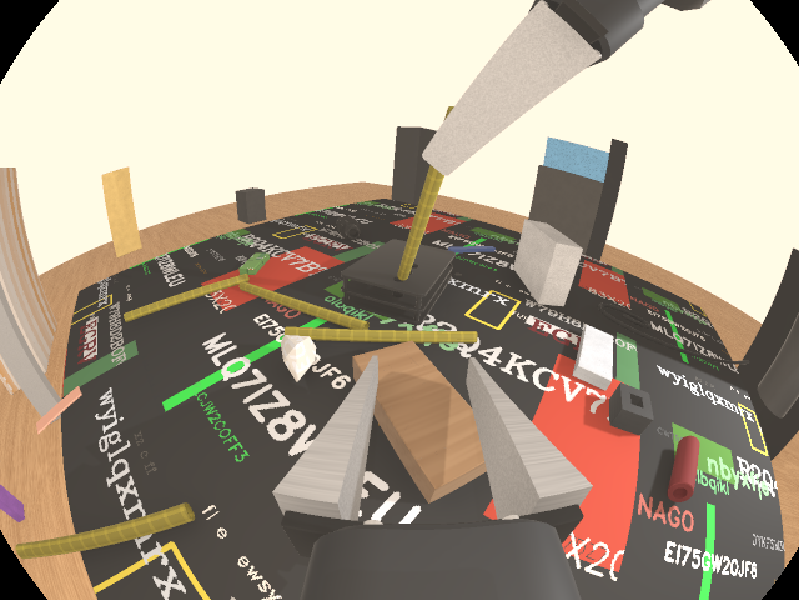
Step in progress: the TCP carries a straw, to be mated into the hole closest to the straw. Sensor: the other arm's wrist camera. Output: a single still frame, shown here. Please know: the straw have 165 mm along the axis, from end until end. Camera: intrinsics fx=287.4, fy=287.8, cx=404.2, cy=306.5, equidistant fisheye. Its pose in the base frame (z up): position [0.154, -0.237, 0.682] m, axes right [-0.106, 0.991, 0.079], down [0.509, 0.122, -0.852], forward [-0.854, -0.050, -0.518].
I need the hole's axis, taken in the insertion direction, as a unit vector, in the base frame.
[0.00, 0.00, -1.00]
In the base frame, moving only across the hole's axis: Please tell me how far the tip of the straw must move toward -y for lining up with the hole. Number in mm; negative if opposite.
3.3
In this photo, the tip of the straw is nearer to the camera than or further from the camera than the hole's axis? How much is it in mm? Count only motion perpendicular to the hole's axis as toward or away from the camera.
Unclear from this view: somewhere between 8.0 mm nearer and 4.0 mm further. A closer look or another angle would help.
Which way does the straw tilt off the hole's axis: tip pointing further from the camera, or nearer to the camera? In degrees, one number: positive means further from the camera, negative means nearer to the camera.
32
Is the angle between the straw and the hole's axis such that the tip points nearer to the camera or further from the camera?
further
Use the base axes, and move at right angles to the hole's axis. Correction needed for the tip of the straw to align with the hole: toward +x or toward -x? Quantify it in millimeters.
Can't tell exactly from this view: probably between 5.0 mm -x and 7.0 mm +x. I'd look again from closer, or from another side.
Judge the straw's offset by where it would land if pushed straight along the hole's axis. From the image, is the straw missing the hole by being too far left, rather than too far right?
No
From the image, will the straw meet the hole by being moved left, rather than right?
Yes
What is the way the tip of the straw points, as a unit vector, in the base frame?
[-0.51, -0.16, -0.84]
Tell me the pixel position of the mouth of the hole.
(399, 279)
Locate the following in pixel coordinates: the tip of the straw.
(402, 275)
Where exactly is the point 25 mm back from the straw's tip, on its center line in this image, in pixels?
(407, 260)
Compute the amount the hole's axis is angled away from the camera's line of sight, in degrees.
64
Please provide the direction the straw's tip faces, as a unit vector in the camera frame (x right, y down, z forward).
[-0.18, 0.44, 0.88]
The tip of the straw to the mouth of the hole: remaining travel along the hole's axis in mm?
4.4 mm
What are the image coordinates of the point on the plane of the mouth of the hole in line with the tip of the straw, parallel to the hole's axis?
(402, 280)
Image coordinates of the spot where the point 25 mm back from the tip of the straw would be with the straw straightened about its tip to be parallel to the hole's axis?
(404, 250)
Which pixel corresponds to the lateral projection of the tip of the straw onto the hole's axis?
(399, 275)
